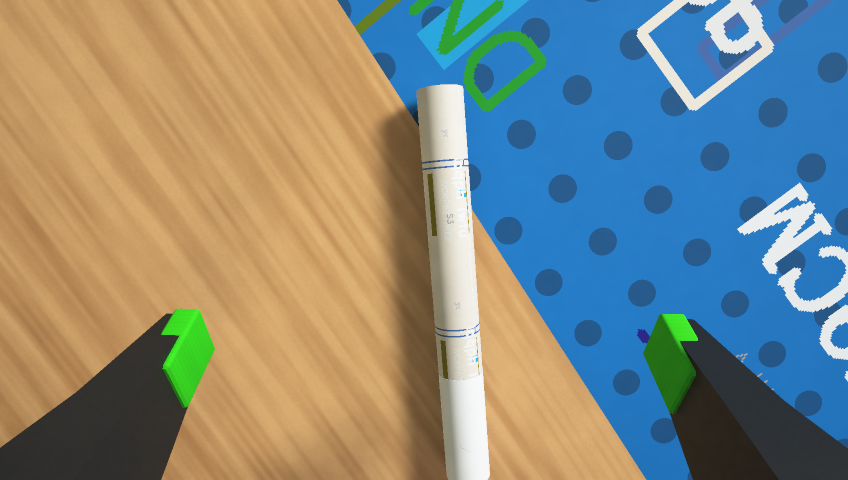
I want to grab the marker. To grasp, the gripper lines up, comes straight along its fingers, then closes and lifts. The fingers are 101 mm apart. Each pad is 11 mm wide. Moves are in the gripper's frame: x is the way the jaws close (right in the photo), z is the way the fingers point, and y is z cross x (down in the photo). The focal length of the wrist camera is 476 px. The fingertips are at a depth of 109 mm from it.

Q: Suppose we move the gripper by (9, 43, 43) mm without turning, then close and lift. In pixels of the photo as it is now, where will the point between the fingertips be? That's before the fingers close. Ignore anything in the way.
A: (453, 322)

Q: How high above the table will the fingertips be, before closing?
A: 11 mm

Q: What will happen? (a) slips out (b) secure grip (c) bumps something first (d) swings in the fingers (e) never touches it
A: b

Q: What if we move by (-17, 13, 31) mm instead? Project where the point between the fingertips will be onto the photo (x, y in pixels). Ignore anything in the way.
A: (370, 281)

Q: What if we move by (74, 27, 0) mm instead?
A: (711, 405)

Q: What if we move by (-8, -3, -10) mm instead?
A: (389, 355)

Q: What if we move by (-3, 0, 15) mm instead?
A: (417, 287)
